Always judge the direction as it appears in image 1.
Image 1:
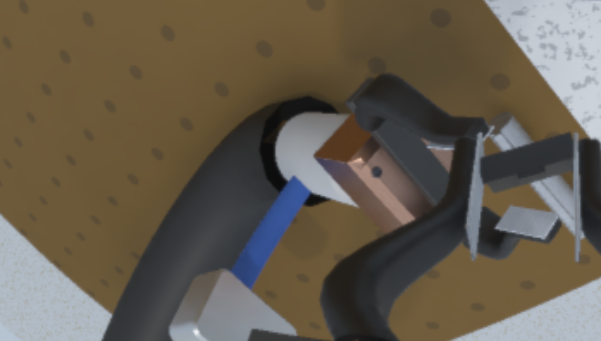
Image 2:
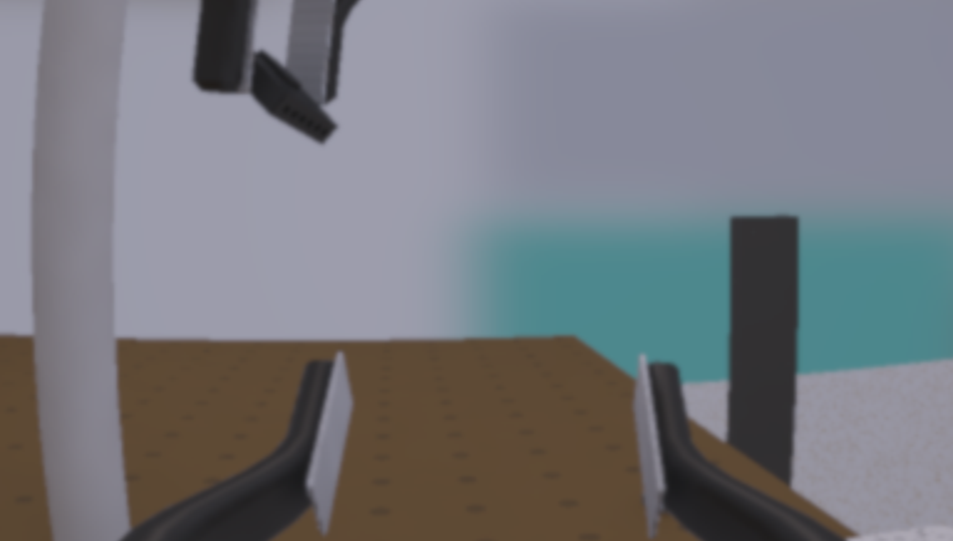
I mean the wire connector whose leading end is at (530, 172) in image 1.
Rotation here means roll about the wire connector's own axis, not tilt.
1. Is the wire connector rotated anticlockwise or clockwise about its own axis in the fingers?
anticlockwise
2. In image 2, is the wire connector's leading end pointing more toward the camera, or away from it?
toward
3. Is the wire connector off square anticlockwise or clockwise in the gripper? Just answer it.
anticlockwise
